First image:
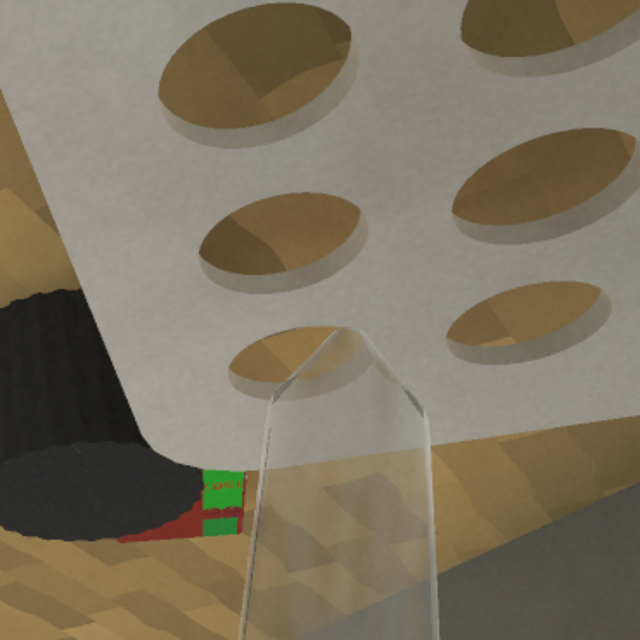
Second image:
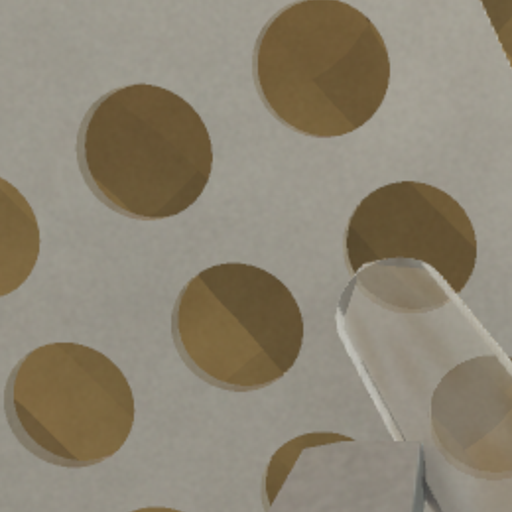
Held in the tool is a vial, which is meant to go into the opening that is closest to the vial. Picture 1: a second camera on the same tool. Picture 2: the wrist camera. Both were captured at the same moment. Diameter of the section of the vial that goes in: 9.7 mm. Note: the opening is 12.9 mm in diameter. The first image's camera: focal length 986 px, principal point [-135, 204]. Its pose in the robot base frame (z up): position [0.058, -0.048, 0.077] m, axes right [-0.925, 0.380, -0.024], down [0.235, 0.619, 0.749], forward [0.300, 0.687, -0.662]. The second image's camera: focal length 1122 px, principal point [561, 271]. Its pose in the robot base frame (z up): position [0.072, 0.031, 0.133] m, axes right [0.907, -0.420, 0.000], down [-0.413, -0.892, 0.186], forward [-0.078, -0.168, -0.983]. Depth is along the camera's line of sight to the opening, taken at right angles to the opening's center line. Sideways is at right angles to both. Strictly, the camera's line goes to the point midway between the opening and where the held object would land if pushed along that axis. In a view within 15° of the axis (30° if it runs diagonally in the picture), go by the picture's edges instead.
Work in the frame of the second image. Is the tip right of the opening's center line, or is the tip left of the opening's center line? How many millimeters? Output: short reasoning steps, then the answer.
Tip at [370, 275], opening at [409, 248]
Gap along the axis ≈ 9.3 mm
Pushed straight in, it lands at [386, 256]
Its miss has a component of 23.8 px left
Scale that way ≈ 10.36 px/mm
Offset = 23.8 / 10.36 = 2.3 mm
So: 2.3 mm left
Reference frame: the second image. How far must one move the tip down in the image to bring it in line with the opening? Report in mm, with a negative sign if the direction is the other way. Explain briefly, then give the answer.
Tip at [370, 275], opening at [409, 248]
Gap along the axis ≈ 9.3 mm
Pushed straight in, it lands at [386, 256]
Its miss has a component of 8.5 px down in the image
Scale that way ≈ 10.21 px/mm
Offset = 8.5 / 10.21 = 0.8 mm
So: -0.8
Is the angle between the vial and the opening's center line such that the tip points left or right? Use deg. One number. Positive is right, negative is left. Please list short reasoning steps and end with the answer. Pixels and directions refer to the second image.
Tip at [370, 275]
30 mm back along its center line: [478, 437]
If it were straight, that would be at [289, 365]
The difference has a component of 179.1 px right
At about 15.66 px/mm, that's 179.1 / 15.66 = 11.4 mm
Its back end leans asin(11.4 / 30) = 22° that way, so its tip points left
So: -22
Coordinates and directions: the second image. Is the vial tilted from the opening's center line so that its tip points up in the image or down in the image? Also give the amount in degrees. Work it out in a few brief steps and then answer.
Tip at [370, 275]
30 mm back along its center line: [478, 437]
If it were straight, that would be at [289, 365]
The difference has a component of 85.1 px down in the image
At about 15.05 px/mm, that's 85.1 / 15.05 = 5.7 mm
Its back end leans asin(5.7 / 30) = 11° that way, so its tip points up in the image
So: 11 degrees up
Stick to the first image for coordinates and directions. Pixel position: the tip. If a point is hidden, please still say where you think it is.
[349, 339]
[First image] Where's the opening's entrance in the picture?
[281, 246]
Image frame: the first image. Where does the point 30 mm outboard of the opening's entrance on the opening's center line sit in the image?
[409, 634]
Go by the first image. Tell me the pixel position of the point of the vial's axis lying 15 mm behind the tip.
[342, 494]
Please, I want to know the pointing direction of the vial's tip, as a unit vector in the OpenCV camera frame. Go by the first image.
[0.39, -0.54, 0.75]
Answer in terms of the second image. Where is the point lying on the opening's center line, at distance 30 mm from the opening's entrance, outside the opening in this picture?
[353, 318]
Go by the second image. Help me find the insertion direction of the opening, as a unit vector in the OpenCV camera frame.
[0.00, -0.19, 0.98]
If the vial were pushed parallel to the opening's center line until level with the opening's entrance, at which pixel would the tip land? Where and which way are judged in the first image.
[314, 241]
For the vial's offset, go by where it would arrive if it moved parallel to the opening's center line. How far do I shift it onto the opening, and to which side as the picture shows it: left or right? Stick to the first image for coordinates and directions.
2.4 mm to the left
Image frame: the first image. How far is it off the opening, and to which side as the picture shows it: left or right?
2.4 mm to the right
